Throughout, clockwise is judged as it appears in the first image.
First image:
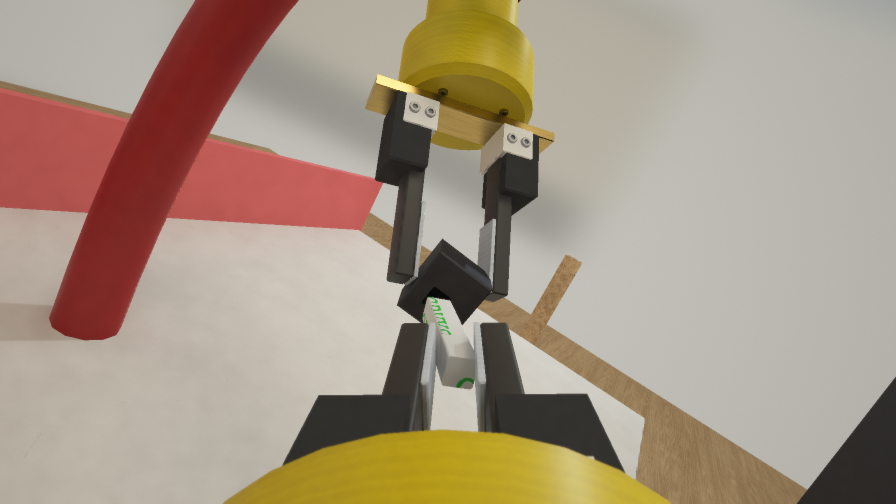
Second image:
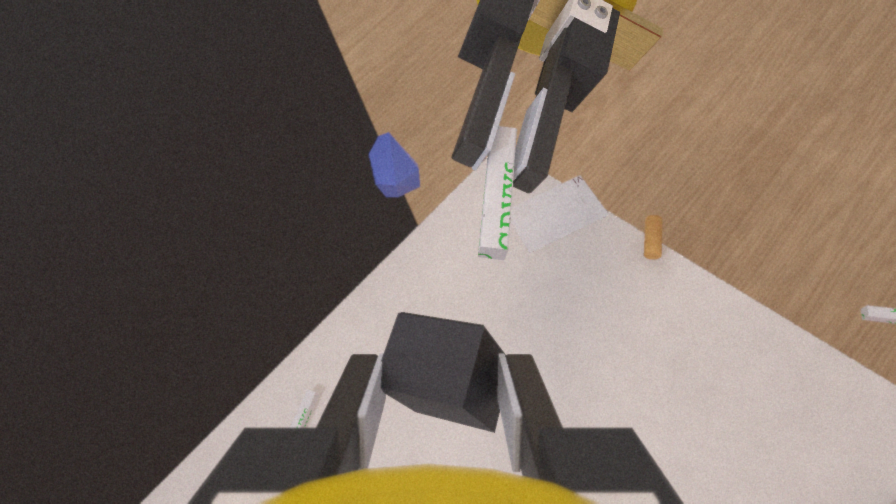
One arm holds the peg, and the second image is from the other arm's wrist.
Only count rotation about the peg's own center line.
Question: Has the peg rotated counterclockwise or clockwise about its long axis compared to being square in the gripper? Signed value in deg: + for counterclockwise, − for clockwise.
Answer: -15

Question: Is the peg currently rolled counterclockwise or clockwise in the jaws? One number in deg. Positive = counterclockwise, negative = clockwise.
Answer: -15
